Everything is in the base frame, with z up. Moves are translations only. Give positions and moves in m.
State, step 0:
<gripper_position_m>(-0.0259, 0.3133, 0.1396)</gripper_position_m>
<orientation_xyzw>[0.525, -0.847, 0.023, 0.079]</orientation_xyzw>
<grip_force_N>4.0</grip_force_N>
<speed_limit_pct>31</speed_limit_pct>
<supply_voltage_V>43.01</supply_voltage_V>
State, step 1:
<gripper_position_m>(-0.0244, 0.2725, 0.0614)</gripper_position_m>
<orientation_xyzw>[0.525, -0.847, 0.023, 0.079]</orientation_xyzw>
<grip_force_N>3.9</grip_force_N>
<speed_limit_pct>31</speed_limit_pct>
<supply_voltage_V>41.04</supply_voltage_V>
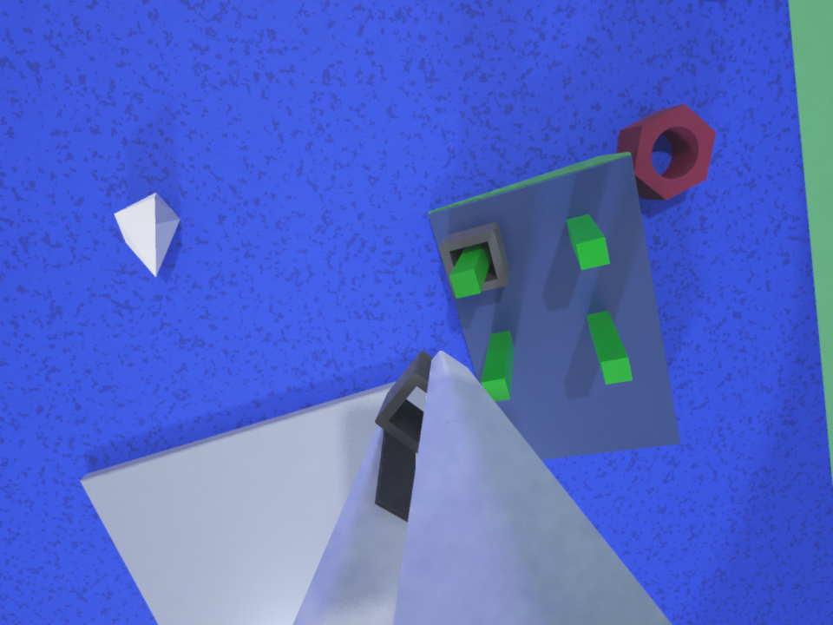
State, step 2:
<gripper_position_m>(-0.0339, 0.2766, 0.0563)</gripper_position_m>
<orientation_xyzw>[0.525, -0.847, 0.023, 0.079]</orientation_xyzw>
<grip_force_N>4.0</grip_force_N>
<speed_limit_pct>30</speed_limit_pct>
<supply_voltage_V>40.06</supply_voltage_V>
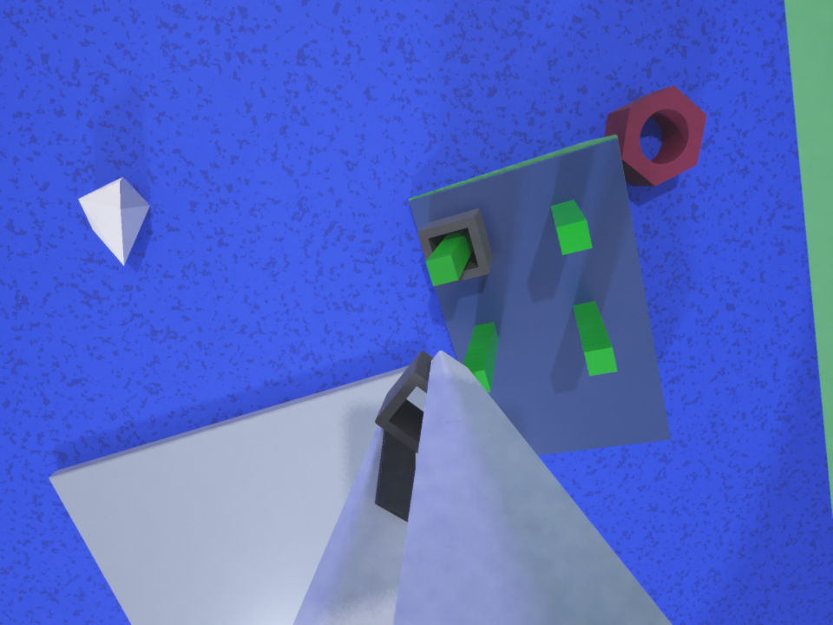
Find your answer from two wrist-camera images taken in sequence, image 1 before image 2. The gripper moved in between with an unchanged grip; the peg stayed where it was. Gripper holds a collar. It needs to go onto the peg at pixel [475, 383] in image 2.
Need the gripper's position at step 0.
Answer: (-0.0259, 0.3133, 0.1396)
